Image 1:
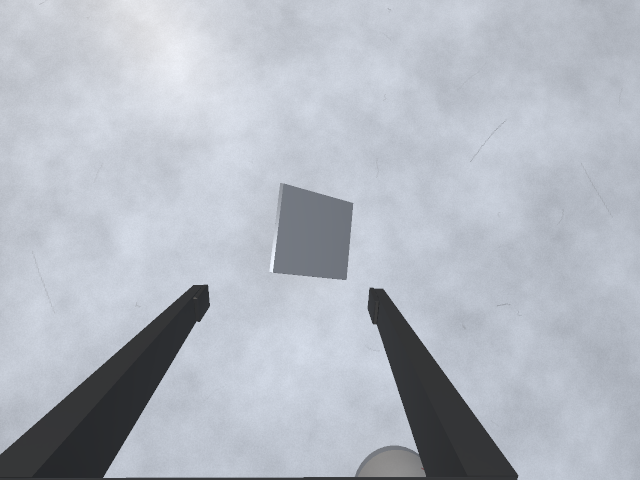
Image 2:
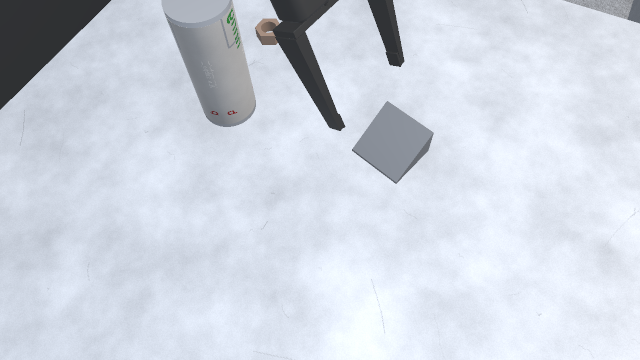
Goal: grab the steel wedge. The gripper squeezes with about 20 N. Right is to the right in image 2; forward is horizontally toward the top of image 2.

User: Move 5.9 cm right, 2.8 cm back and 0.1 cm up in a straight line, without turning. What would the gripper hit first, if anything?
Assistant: Nothing
